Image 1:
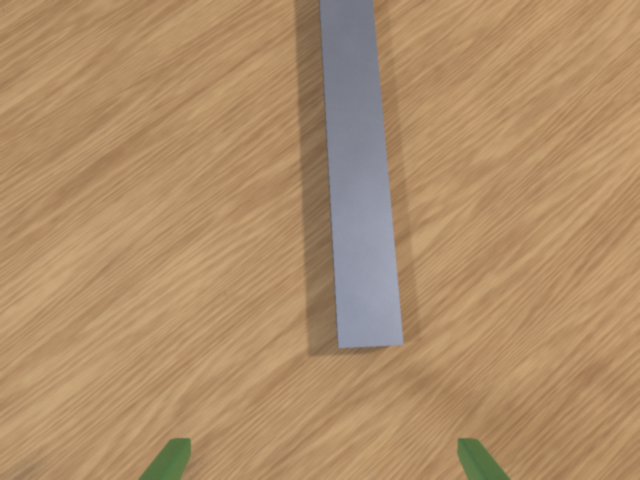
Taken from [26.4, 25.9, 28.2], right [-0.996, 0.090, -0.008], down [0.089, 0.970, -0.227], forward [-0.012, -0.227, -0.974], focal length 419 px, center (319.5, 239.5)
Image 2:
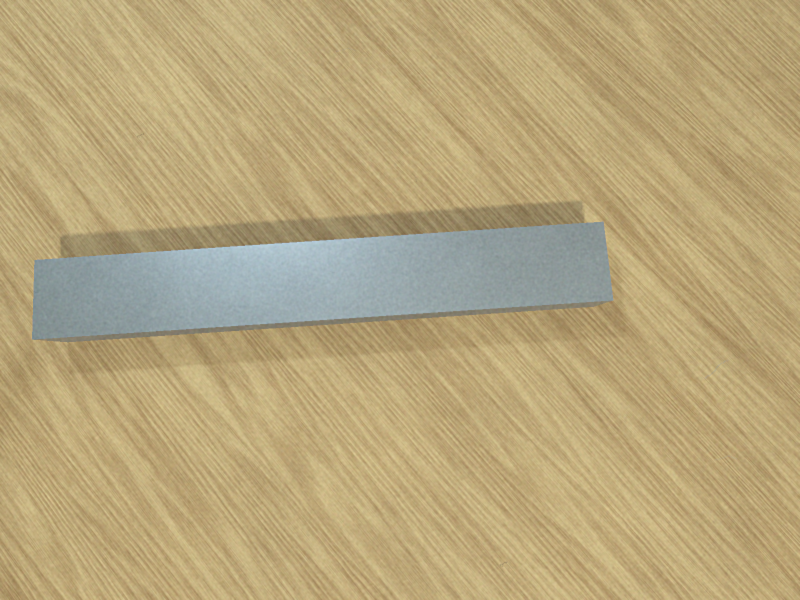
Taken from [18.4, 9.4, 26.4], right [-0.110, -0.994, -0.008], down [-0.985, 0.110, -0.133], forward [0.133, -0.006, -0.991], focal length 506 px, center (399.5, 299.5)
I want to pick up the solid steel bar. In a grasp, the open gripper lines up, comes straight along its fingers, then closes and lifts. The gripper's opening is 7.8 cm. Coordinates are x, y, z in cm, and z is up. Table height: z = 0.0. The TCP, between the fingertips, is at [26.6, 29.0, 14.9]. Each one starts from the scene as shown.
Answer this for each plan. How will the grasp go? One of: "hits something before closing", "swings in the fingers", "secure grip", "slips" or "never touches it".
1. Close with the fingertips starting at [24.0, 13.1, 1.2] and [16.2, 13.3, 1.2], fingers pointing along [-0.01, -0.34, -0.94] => hits something before closing
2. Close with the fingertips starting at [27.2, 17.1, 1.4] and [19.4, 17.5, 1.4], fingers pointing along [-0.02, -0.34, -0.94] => swings in the fingers
